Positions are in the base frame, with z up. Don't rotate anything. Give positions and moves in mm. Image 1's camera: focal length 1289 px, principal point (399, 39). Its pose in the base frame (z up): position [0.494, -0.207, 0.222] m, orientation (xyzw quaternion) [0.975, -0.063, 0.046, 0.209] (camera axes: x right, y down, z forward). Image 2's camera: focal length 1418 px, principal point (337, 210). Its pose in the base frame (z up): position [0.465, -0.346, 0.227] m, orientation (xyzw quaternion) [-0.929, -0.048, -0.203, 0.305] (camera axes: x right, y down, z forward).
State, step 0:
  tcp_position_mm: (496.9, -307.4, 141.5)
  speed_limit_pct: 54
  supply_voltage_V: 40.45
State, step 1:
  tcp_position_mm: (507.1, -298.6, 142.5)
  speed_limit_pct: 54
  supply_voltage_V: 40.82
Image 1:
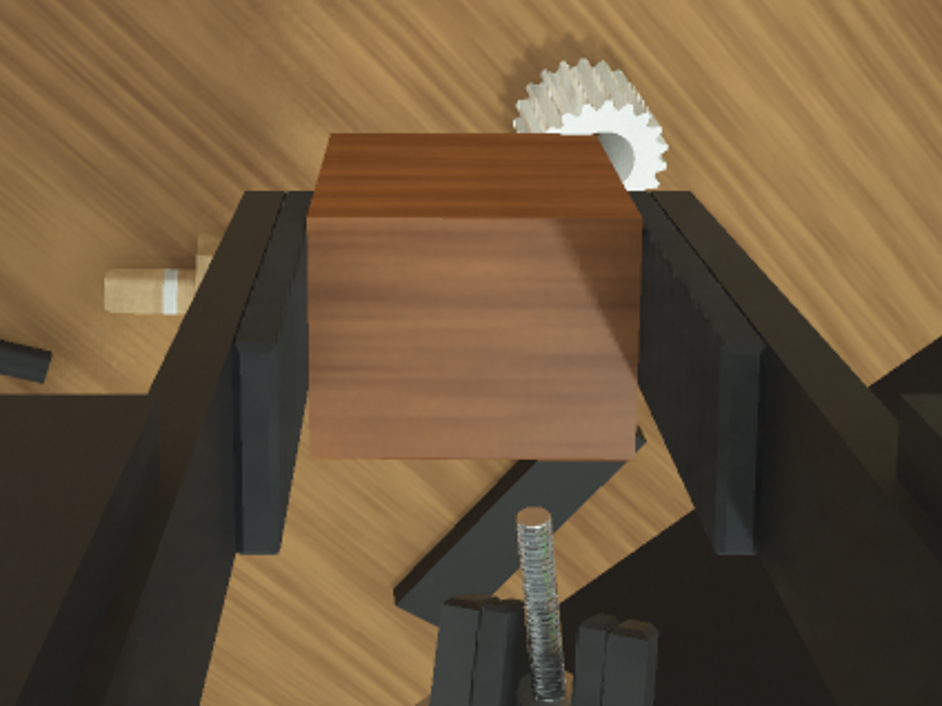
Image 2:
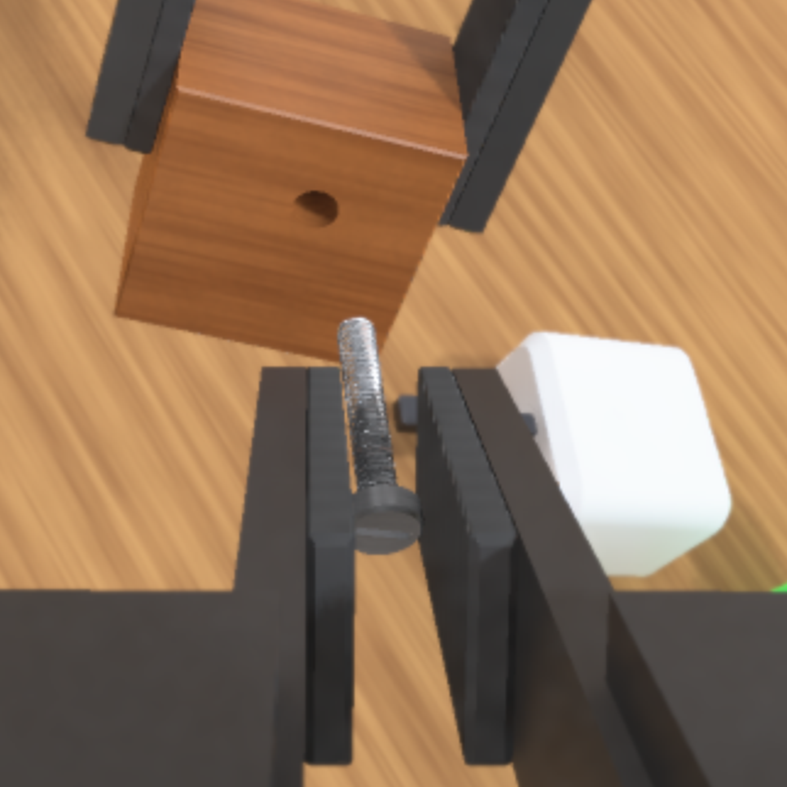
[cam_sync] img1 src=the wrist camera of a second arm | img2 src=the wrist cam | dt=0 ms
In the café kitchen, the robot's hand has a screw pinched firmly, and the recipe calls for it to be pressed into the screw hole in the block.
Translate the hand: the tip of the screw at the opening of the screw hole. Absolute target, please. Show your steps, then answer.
Now at (507.1, -298.6, 142.5)
Move by (-2.8, 11.3, -0.7)
x: 507.1 - 2.8 = 504.3
y: -298.6 + 11.3 = -287.3
z: 142.5 - 0.7 = 141.8
=> (504.3, -287.3, 141.8)
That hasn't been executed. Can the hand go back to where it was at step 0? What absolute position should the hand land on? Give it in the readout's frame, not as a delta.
(496.9, -307.4, 141.5)
